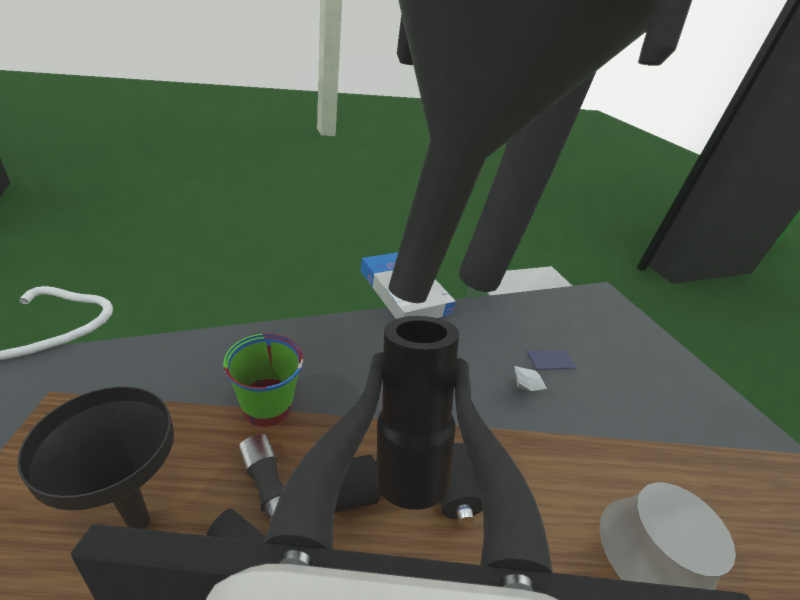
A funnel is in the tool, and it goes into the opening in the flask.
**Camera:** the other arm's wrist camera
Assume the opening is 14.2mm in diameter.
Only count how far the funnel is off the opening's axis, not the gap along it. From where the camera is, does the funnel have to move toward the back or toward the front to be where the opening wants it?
back

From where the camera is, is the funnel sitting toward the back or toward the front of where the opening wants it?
front

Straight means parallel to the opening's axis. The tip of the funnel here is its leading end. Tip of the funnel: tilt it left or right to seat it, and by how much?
Right by 16°

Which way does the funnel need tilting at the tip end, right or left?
Right

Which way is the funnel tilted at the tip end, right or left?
Left

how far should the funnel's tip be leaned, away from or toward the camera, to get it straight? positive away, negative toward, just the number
-4°

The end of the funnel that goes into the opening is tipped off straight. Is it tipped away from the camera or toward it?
away

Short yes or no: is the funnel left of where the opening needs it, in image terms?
Yes

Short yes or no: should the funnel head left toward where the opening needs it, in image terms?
No
